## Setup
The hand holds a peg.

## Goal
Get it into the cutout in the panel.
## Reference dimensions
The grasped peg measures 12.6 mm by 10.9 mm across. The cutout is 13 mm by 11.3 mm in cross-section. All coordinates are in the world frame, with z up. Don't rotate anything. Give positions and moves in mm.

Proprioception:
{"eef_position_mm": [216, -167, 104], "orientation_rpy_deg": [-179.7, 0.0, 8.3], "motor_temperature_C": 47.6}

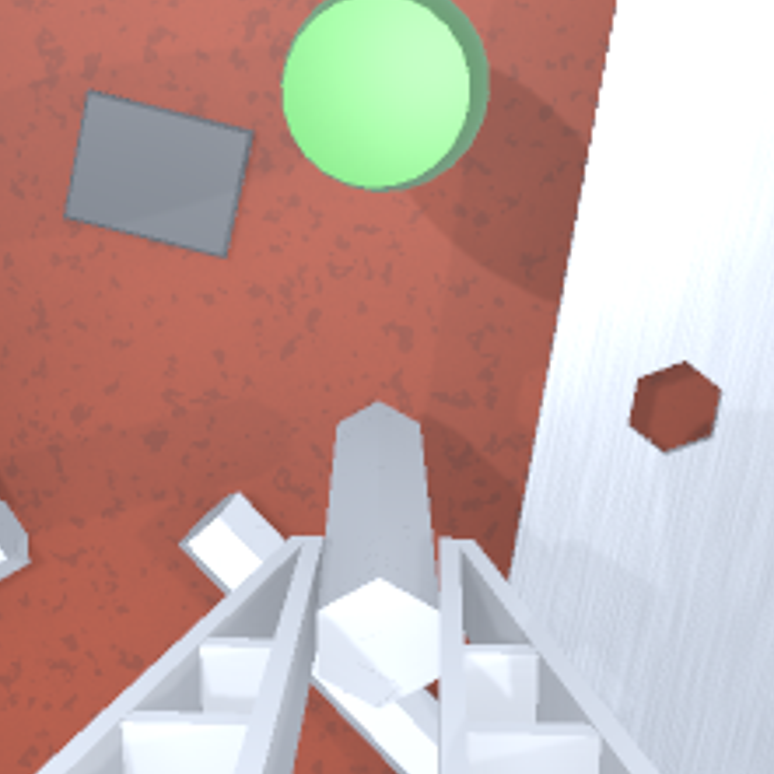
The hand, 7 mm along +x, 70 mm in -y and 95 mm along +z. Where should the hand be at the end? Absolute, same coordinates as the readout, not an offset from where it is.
[223, -237, 199]
